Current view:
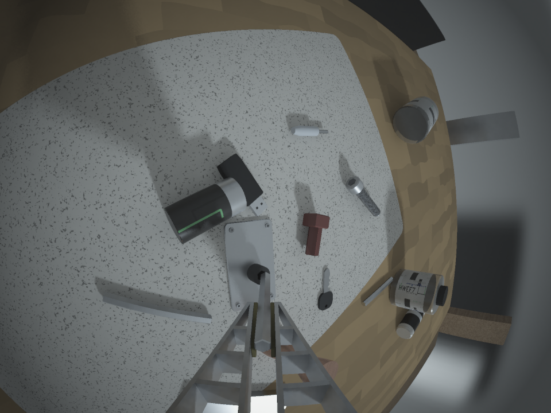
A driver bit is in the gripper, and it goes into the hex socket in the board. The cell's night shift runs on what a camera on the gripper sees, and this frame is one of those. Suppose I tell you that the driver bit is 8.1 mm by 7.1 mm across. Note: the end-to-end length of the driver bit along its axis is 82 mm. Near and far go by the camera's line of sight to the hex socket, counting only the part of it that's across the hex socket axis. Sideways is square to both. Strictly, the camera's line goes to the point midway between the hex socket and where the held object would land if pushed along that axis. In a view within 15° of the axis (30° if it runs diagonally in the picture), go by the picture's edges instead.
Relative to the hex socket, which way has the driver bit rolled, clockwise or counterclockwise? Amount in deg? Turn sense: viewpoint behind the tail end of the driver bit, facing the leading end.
Unclear from this view: probably between 16° clockwise and 12° counterclockwise. A closer look or another angle would help.
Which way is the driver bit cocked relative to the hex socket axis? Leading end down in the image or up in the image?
Up
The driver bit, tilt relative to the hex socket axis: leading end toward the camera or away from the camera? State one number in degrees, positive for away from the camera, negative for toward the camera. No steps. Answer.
27
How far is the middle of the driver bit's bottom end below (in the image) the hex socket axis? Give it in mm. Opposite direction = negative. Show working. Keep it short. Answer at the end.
Leading end at (265, 276), hex socket at (261, 275)
Gap along the axis ≈ 4.6 mm
Pushed straight in, it lands at (262, 275)
Its miss has a component of 0.9 px up in the image
Scale that way ≈ 1.27 px/mm
Offset = 0.9 / 1.27 = 0.7 mm
So: -0.7
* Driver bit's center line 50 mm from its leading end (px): (264, 310)
